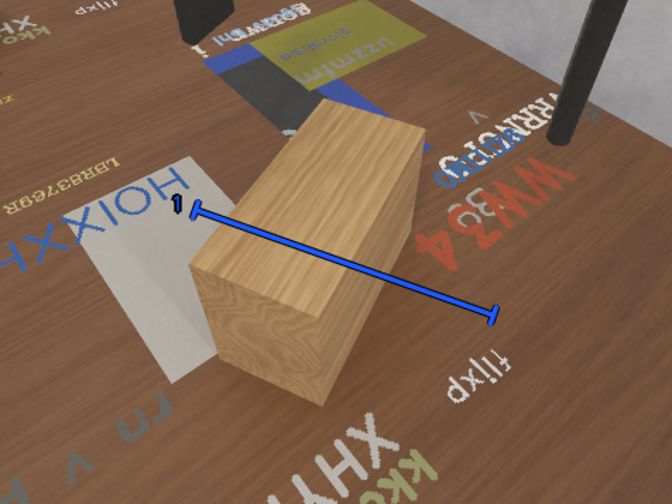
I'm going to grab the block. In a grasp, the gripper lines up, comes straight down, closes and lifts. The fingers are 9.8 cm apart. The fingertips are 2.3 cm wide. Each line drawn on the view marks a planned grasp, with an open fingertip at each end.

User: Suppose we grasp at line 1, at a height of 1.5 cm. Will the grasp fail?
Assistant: No.
